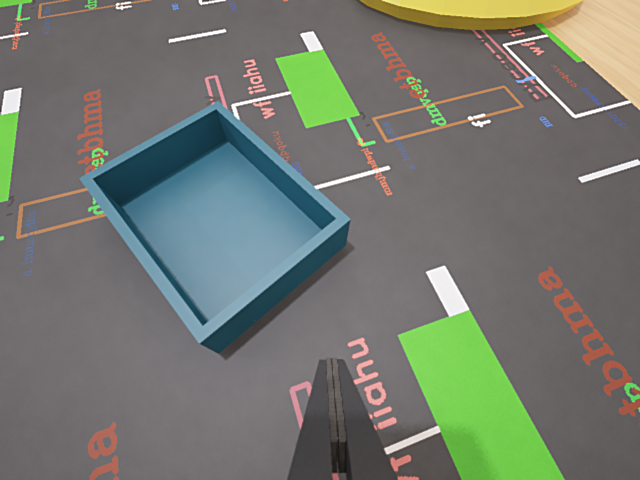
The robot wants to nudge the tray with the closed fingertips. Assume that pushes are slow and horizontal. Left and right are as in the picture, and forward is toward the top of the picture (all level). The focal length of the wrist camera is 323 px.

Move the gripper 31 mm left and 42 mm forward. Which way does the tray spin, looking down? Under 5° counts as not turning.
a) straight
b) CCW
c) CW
a

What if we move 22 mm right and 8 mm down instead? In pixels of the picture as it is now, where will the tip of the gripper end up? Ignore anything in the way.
[388, 371]

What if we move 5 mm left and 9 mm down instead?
[317, 371]
